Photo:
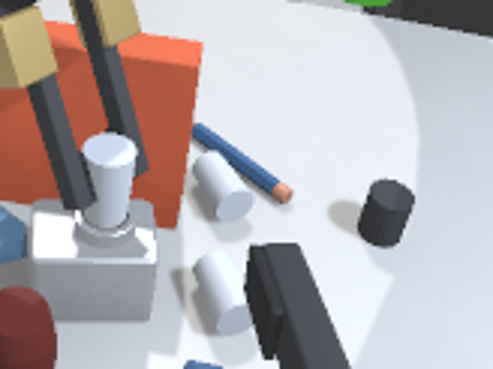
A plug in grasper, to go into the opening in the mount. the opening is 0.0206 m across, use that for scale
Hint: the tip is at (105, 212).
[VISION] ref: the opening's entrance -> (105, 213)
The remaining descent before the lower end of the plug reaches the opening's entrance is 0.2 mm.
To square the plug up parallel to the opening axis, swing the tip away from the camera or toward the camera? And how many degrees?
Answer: 0°

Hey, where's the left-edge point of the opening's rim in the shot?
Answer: (81, 211)

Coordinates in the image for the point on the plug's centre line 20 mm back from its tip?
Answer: (107, 177)

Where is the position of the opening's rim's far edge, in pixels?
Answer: (106, 197)

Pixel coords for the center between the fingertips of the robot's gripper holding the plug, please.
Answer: (107, 188)

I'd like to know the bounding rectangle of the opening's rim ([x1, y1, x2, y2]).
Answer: [81, 197, 129, 230]

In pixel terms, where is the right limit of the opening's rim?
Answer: (129, 214)

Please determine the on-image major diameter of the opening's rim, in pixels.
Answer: 49

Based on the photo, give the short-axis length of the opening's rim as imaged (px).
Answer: 33

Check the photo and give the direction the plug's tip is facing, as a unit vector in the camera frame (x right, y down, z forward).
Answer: [-0.03, 0.73, 0.68]

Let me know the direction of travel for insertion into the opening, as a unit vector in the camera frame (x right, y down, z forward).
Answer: [-0.02, 0.73, 0.68]

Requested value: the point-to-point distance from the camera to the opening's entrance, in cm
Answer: 33.7 cm

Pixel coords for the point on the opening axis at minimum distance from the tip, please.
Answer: (105, 212)

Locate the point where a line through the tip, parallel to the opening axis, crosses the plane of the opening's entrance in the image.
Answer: (105, 213)

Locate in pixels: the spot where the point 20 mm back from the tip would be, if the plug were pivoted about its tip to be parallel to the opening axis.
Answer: (107, 176)
